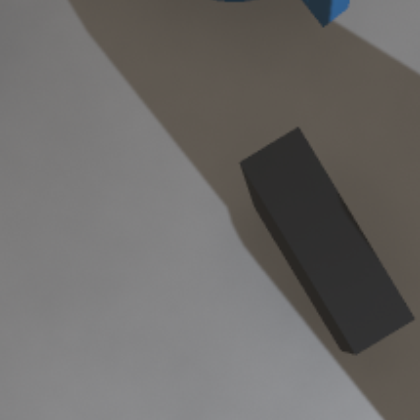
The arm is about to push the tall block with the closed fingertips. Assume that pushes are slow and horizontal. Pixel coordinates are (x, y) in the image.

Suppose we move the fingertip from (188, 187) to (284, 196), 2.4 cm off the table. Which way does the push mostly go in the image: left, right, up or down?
right

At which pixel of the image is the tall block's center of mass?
(322, 255)

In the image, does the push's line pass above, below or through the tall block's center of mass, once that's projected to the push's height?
Above it

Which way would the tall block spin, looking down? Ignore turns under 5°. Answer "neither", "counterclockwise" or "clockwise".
clockwise
